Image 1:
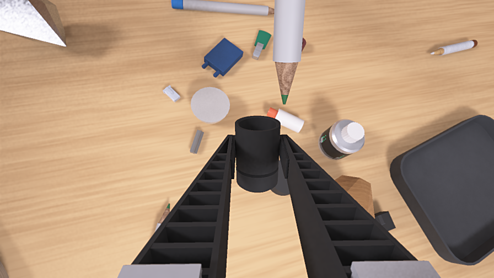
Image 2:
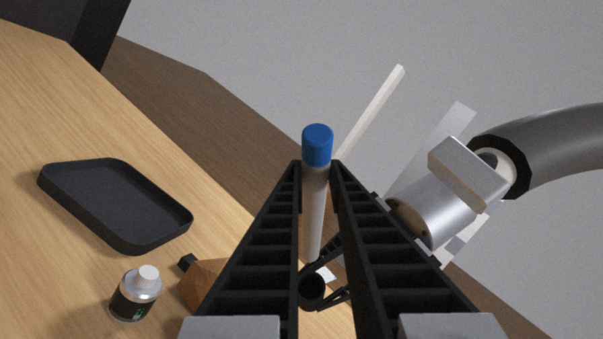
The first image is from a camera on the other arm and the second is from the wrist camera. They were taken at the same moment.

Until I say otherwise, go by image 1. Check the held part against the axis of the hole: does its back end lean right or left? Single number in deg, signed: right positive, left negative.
0
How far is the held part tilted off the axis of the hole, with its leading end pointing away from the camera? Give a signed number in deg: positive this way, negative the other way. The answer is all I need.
0
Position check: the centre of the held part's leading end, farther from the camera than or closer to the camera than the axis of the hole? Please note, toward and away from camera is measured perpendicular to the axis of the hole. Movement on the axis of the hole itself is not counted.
Closer
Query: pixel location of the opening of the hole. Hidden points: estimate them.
(257, 122)
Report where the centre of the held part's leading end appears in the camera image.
(284, 104)
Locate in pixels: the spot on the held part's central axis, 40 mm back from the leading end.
(289, 10)
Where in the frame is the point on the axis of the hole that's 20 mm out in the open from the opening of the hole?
(258, 84)
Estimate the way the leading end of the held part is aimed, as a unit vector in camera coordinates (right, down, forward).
[0.01, 0.91, 0.41]
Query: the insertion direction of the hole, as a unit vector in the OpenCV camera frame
[0.01, 0.91, 0.41]
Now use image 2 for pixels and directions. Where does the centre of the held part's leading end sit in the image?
(309, 263)
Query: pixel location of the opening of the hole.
(310, 286)
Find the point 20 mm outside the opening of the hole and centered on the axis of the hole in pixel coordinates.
(311, 278)
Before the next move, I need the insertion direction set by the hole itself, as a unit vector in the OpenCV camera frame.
[0.00, 0.58, 0.81]
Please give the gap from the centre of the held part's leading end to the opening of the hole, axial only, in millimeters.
12.0 mm
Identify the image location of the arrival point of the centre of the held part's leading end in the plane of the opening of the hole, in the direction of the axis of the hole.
(309, 268)
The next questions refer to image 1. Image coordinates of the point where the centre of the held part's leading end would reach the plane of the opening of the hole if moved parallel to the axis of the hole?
(282, 127)
